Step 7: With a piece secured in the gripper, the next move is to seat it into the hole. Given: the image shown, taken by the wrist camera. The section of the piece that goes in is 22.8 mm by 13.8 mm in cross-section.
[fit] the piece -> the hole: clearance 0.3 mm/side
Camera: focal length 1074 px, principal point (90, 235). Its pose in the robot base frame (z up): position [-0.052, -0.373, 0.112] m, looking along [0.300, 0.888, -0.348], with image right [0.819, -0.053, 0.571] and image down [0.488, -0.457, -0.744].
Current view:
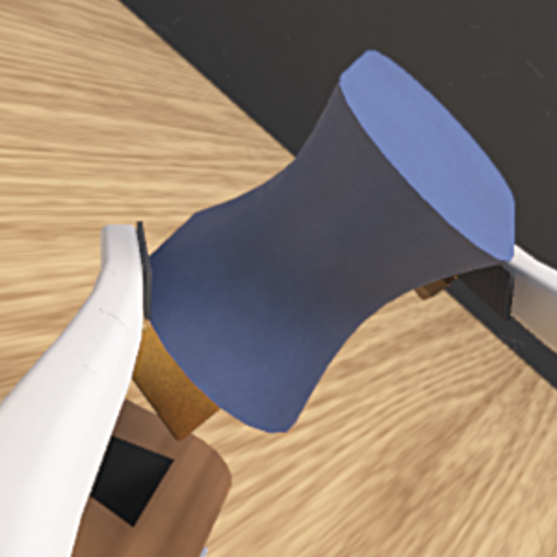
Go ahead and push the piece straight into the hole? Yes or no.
No. Swing the piece's back end 22° left and 8° farther from the camera, pivoting on its tip. Move the piece 1.5 mm left and 1.8 mm closer to the camera. Then guide it straight in.
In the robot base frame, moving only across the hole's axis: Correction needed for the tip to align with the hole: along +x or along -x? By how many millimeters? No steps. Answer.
-x, 2.0 mm
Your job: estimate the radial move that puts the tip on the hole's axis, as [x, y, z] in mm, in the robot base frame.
[-2.0, -1.1, -0.3]
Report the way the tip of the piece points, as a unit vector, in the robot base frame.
[-0.08, 0.14, -0.99]
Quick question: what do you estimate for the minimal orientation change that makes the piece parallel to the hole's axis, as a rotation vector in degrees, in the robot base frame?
[-14, -18, -1]
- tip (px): (166, 373)
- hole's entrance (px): (111, 468)
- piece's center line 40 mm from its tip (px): (379, 191)
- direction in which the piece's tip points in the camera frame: [-0.64, 0.63, 0.44]
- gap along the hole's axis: 16.3 mm
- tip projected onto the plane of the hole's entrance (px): (123, 467)
